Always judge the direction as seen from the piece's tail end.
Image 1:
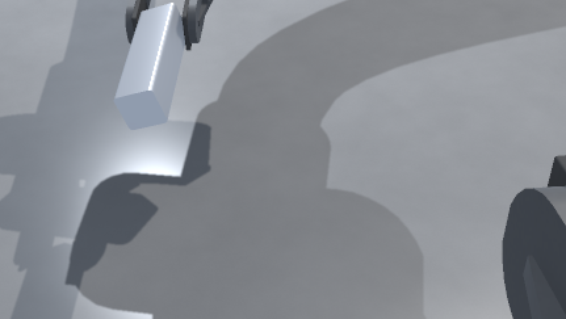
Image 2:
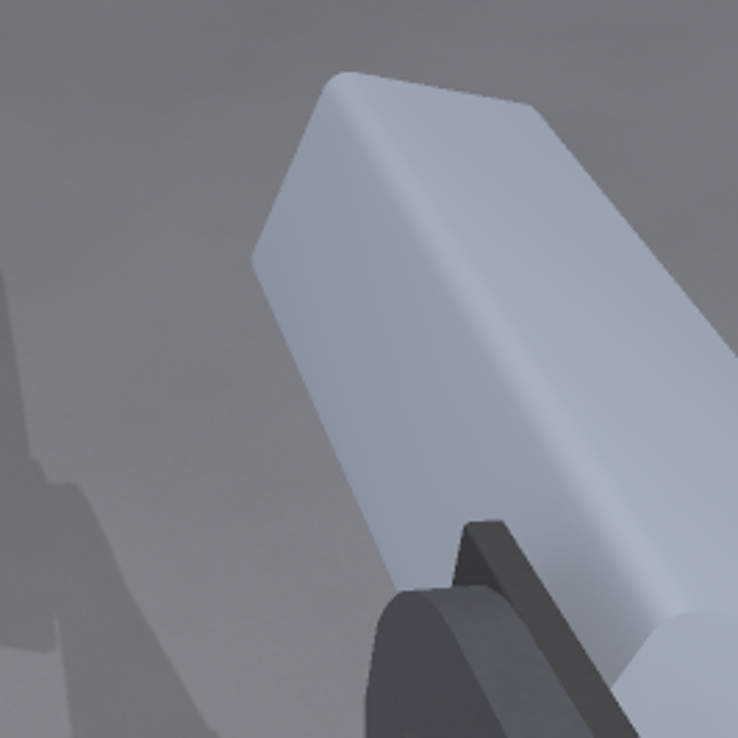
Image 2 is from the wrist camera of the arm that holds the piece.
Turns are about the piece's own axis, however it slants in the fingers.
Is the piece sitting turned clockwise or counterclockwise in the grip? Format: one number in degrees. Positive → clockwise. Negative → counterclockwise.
+16
